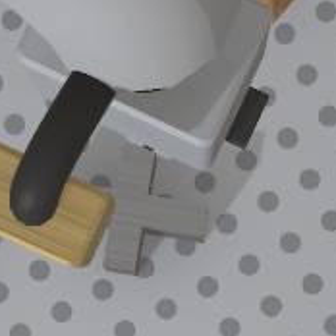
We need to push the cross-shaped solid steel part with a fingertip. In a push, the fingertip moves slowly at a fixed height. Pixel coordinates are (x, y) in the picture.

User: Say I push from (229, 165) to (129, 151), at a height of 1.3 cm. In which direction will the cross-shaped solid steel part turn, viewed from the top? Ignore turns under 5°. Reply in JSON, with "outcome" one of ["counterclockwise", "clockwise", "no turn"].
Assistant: {"outcome": "counterclockwise"}
